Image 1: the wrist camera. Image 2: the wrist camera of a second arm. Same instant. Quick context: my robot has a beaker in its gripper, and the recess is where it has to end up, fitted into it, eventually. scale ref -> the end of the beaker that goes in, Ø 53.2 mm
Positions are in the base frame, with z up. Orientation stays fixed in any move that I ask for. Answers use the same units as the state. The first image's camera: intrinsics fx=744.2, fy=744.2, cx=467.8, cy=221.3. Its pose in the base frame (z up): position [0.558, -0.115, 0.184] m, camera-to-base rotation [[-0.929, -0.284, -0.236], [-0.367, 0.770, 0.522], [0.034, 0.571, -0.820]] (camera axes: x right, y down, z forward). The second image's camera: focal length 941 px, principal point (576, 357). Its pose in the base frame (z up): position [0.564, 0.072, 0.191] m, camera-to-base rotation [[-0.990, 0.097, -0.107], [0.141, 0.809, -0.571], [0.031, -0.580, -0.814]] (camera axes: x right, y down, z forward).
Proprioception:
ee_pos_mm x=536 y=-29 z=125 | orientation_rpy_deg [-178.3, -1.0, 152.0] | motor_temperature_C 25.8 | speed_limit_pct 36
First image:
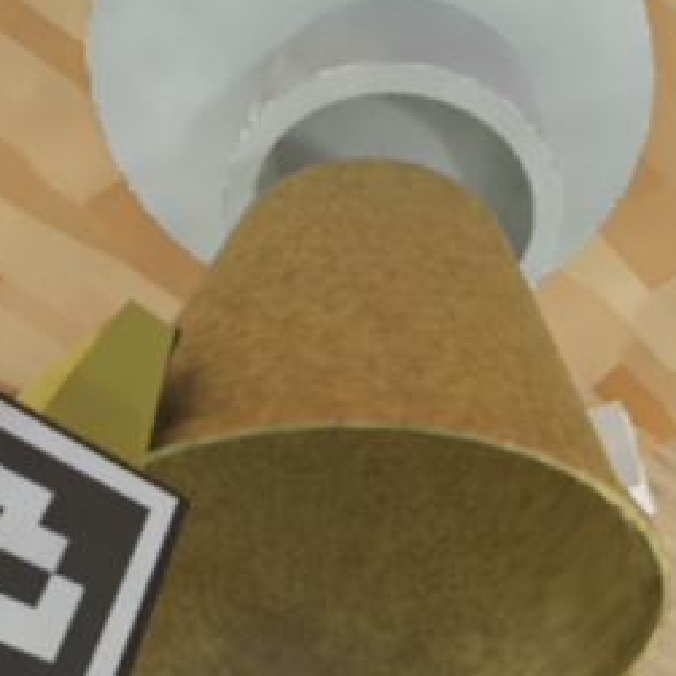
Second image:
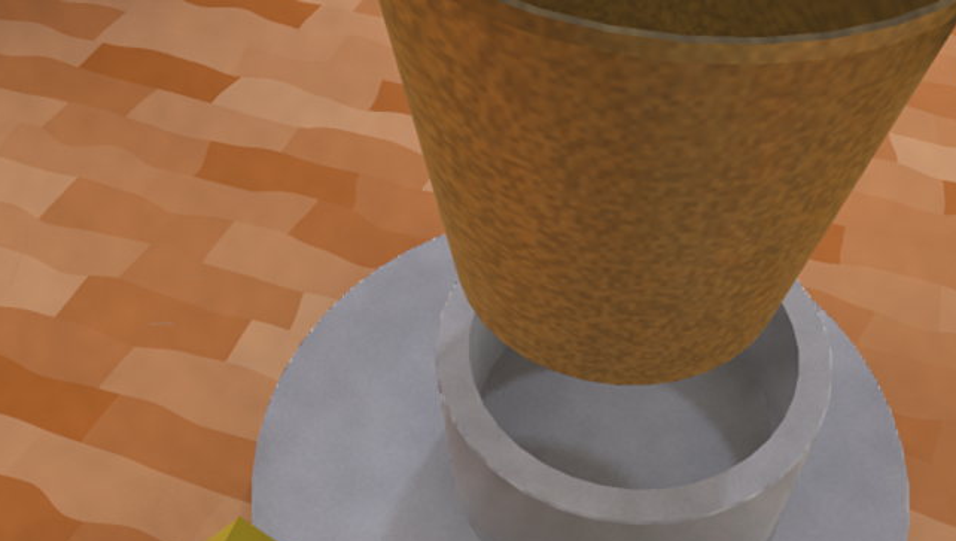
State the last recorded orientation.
[-178.3, -1.0, 152.0]
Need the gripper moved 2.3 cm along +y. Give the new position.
x=536 y=-6 z=125
